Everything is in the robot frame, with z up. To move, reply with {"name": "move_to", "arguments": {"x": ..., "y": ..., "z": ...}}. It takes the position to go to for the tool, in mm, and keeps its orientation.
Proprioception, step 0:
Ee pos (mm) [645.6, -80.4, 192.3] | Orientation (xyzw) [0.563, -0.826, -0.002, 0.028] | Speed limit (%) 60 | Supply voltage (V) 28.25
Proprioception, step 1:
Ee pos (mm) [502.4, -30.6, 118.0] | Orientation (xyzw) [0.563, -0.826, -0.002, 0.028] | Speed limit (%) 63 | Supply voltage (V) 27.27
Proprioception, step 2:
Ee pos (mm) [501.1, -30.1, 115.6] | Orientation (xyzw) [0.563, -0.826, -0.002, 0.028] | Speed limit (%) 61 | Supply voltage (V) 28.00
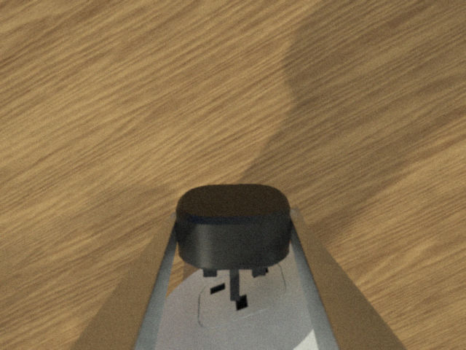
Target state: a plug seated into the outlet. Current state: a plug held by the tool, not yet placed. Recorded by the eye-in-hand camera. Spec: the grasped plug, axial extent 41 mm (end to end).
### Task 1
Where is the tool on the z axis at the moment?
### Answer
115.6
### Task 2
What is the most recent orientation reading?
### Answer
[0.563, -0.826, -0.002, 0.028]
